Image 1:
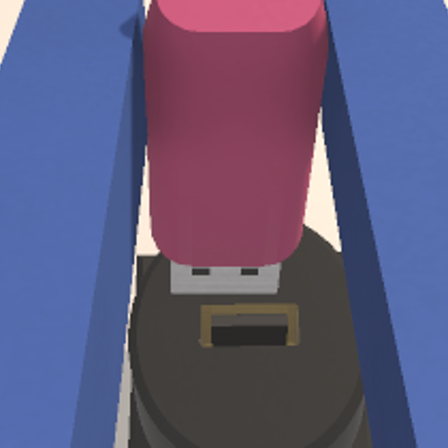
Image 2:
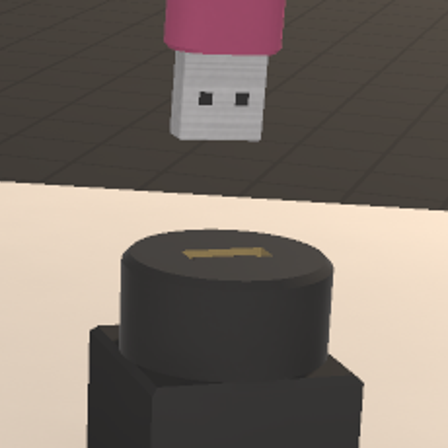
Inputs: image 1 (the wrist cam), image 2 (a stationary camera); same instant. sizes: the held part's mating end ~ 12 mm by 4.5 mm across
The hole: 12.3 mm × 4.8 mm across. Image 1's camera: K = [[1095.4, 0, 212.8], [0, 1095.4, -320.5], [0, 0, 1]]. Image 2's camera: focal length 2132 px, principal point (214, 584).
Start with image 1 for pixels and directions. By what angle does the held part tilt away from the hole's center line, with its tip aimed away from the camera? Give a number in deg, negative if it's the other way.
-0.1
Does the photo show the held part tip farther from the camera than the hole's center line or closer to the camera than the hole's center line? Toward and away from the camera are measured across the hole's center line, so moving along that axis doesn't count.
closer
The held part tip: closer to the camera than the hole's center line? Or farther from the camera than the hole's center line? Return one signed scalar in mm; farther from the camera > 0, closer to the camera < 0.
-1.1
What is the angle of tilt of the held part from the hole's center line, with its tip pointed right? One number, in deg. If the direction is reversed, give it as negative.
-2.1
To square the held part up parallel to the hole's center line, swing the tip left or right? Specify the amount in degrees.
right, 2.1 degrees
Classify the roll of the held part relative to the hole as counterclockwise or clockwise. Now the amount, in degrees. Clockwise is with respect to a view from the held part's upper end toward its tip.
0.0 degrees
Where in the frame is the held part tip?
(223, 273)
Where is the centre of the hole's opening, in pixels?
(249, 324)
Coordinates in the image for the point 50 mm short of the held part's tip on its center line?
(237, 10)
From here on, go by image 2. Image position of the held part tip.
(215, 137)
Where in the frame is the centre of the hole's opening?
(227, 253)
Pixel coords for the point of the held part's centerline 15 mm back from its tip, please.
(224, 26)
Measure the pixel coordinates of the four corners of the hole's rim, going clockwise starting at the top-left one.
(181, 250), (261, 247), (273, 256), (191, 259)
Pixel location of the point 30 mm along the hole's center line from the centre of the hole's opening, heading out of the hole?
(237, 39)
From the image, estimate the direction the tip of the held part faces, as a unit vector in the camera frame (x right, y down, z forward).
[-0.08, 0.92, 0.39]
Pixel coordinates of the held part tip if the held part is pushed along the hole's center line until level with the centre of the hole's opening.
(209, 256)
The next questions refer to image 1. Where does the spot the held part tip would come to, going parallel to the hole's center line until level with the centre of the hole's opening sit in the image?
(225, 334)
